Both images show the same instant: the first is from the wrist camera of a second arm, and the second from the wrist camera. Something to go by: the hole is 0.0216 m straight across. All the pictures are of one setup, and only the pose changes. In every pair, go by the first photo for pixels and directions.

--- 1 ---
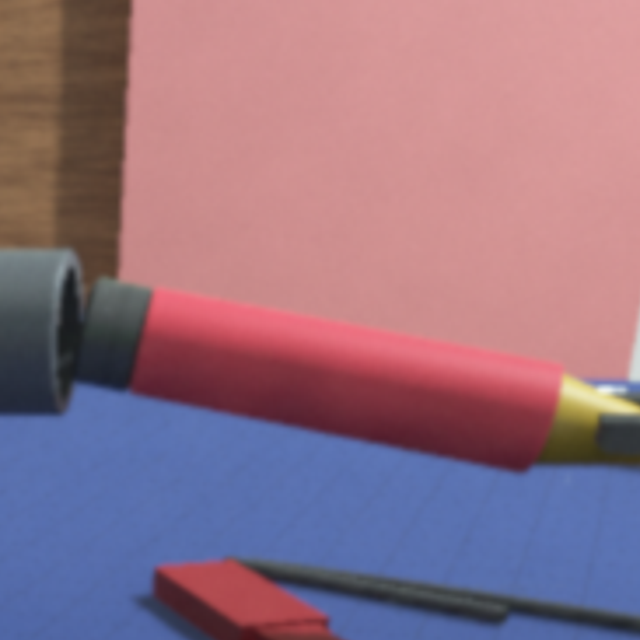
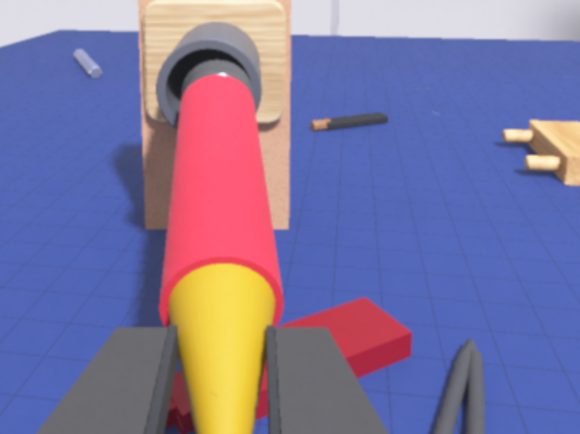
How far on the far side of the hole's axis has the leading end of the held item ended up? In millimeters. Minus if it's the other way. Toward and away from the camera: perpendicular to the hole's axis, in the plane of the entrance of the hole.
2
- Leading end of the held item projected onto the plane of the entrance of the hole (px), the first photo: (70, 329)
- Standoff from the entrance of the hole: 2 mm

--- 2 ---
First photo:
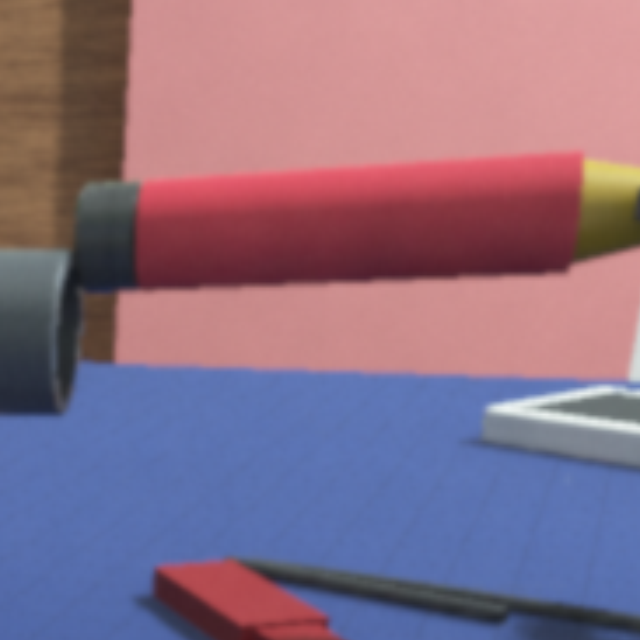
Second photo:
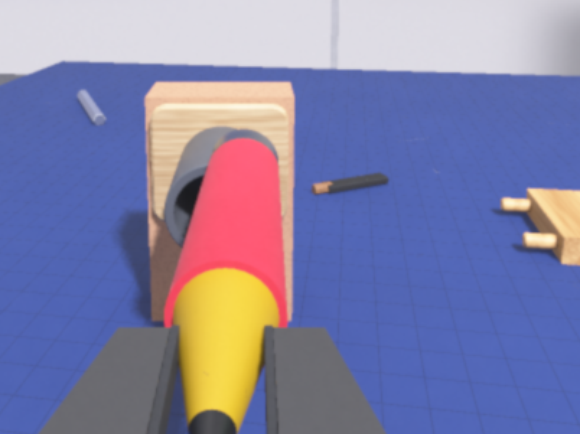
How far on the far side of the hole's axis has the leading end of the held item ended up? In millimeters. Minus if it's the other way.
6
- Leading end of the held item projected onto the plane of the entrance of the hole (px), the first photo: (79, 239)
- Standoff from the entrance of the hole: 0 mm

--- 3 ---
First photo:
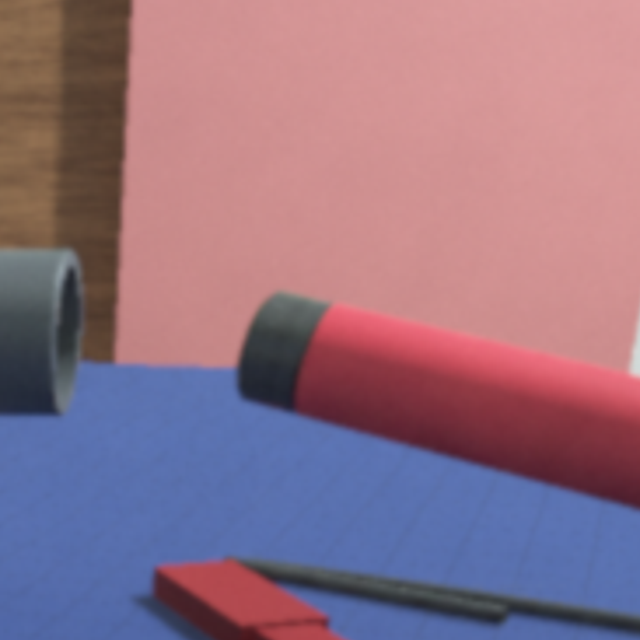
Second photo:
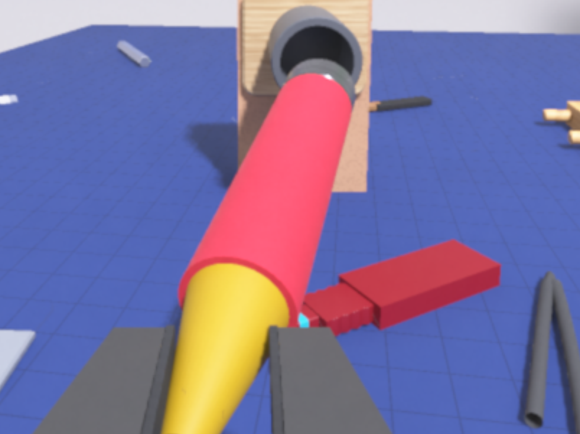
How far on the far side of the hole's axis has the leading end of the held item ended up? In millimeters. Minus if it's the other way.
-2
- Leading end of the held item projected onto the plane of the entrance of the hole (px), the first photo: (65, 343)
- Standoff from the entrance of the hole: 30 mm
